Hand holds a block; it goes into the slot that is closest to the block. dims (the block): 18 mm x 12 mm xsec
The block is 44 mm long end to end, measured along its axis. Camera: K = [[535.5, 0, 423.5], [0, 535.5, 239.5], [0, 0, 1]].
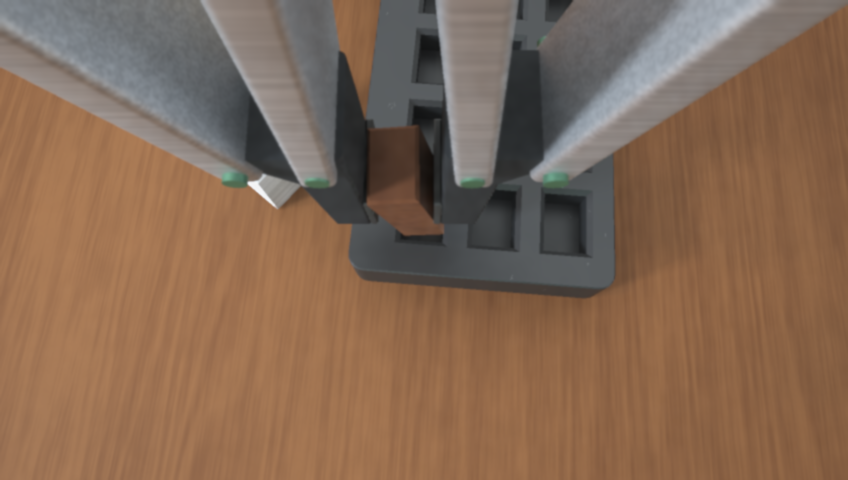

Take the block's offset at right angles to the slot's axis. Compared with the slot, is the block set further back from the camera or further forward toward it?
Further forward
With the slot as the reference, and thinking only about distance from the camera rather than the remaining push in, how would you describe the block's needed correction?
Further from the camera
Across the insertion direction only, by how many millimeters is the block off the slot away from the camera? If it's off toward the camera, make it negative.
-2 mm
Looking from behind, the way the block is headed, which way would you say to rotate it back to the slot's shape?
Clockwise.
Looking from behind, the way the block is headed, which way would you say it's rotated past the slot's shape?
Counterclockwise.
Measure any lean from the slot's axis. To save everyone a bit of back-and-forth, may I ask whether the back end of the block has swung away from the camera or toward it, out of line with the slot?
Toward
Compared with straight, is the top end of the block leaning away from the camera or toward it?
Toward
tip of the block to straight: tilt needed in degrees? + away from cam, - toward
-7°
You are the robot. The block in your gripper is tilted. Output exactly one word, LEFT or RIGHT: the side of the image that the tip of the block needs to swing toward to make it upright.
LEFT
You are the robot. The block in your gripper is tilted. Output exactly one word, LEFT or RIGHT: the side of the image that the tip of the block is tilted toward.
RIGHT
